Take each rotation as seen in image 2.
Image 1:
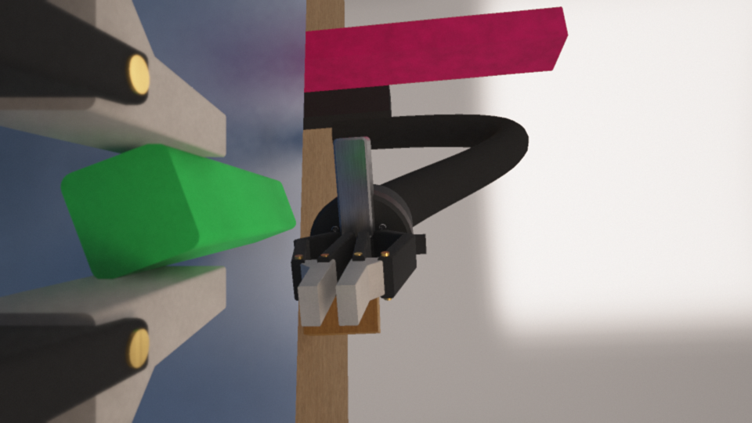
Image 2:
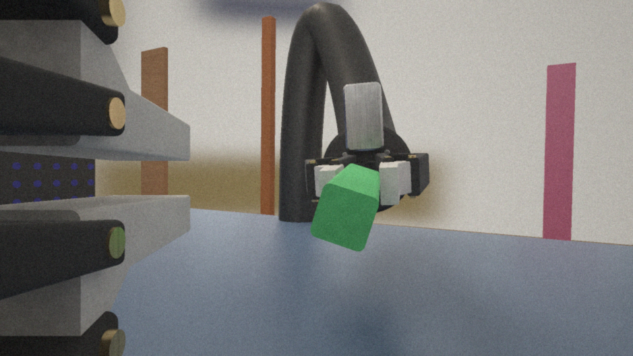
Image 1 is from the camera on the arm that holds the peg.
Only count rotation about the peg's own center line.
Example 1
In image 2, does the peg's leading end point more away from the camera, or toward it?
toward
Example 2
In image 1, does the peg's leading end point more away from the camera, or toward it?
away
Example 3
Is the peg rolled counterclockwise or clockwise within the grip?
clockwise
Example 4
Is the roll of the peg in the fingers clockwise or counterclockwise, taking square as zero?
clockwise
